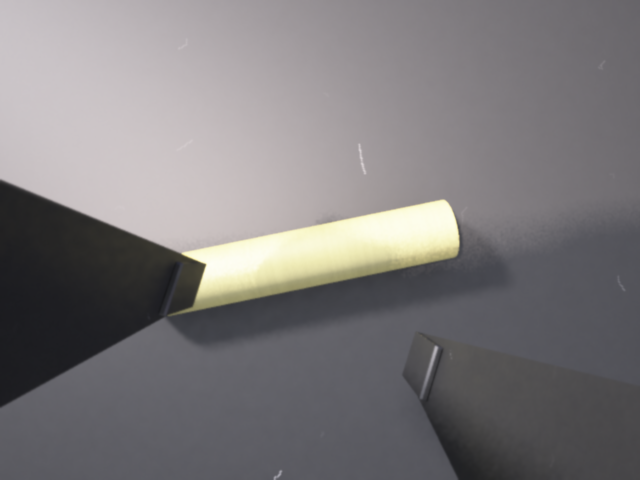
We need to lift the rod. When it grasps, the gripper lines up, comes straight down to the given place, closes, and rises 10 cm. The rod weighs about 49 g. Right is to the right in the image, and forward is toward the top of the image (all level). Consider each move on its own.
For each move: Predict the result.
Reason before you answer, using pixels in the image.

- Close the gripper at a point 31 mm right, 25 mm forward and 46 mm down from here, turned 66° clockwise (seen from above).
Open fingertips: [378, 160] and [397, 317]
Their height above the table: 19 mm
Way in: clear.
The fingers overlap it by 4 mm from their tips.
They meet a corner or a slope.
That's too steep for friction to hold.
Answer: It slips out of the fingers as they lift.

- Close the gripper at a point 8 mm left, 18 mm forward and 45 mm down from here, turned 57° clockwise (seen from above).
Open fingertips: [267, 182] and [307, 336]
Their height above the table: 20 mm
Way in: clear.
The fingers overlap it by 4 mm from their tips.
They meet a corner or a slope.
That's too steep for friction to hold.
Answer: It slips out of the fingers as they lift.

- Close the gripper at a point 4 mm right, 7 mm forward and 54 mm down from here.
Open fingertips: [247, 261] and [392, 307]
Their height above the table: 11 mm
Way in: a finger hits the rod at [234, 271].
Answer: A finger hits the rod on the way in.

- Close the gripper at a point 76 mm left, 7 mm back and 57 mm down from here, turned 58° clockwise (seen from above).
Open fingertips: [106, 245] and [140, 392]
Their height above the table: 8 mm
Way in: clear.
Between the pads: nothing. They close 4 mm to the side of it.
Answer: The fingers miss it, and close on air.

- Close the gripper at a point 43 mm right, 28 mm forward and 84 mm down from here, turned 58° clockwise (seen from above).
Open fingertips: [384, 176] and [418, 301]
Their height above the table: -19 mm
Way in: a finger hits the table at [376, 167].
Answer: A finger hits the table on the way in.
